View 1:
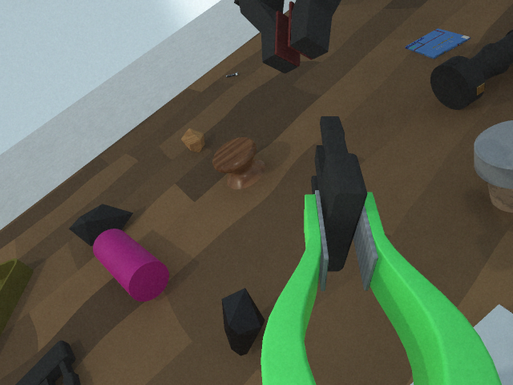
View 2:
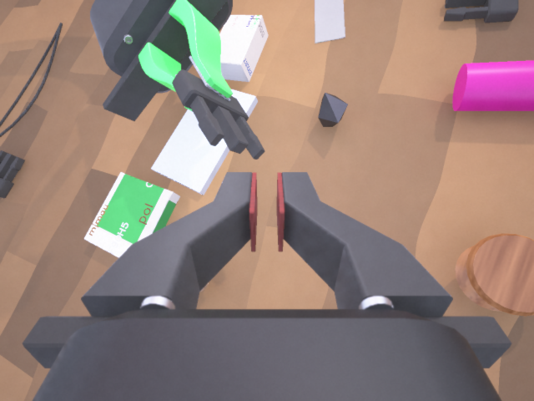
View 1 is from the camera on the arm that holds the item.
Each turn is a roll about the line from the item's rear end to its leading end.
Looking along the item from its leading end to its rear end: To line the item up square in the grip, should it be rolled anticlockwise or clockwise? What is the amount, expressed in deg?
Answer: Clockwise, 5°
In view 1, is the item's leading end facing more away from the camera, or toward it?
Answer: Away
